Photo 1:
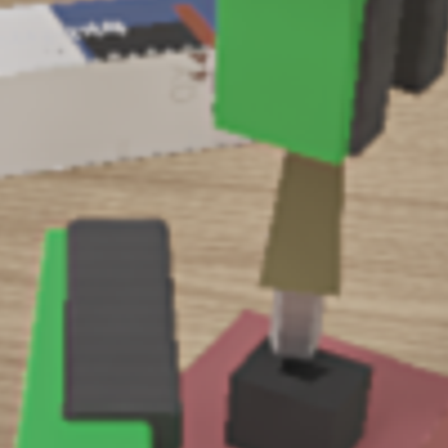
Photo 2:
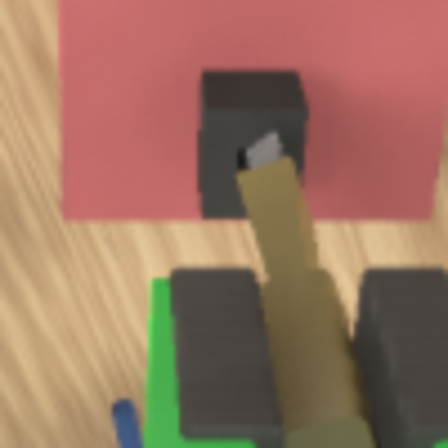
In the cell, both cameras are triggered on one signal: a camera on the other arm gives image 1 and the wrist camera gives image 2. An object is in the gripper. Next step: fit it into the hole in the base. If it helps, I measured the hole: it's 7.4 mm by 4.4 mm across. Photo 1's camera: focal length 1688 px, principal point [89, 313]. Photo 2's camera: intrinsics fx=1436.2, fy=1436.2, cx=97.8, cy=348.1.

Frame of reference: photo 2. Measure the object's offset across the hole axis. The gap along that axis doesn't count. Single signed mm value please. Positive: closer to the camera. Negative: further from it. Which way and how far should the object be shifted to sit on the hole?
-1.7
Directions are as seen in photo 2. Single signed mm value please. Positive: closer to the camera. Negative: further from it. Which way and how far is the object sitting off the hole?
1.7
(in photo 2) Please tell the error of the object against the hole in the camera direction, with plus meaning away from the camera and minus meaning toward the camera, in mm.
-1.7 mm
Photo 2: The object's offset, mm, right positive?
1.8 mm
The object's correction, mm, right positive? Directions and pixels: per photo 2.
-1.8 mm
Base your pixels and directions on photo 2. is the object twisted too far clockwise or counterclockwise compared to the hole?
counterclockwise
